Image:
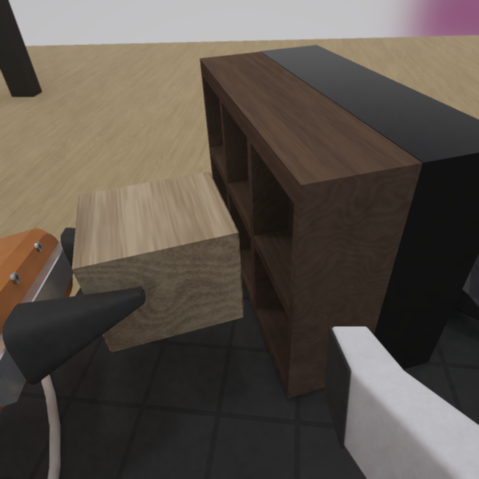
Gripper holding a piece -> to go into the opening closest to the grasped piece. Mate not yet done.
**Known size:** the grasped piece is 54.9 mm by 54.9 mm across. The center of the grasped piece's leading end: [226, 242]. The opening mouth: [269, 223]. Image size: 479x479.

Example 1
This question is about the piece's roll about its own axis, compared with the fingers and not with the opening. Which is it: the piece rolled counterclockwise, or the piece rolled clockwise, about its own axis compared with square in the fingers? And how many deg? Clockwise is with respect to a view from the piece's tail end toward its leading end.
clockwise, 16°

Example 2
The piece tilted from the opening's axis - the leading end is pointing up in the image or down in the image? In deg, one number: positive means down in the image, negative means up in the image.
-1

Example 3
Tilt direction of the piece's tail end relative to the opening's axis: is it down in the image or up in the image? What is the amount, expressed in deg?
down, 1°

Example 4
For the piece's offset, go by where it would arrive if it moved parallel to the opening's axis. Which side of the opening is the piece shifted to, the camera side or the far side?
The far side, 8.9 mm.

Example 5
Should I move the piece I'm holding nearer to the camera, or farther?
I should move it nearer.

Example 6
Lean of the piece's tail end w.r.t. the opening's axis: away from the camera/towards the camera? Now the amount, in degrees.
towards, 1°

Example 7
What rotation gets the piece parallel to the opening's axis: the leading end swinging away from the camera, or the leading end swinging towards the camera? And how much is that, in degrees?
towards, 1°
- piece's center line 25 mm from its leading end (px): [178, 253]
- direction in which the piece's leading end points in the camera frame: [0.96, -0.21, 0.19]
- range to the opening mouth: 18.8 cm
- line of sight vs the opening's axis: 75°
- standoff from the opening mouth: 21.9 mm
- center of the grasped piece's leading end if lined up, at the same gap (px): [227, 231]
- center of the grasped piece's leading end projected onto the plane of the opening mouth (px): [267, 234]
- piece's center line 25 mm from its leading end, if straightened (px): [178, 252]
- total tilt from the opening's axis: 1°
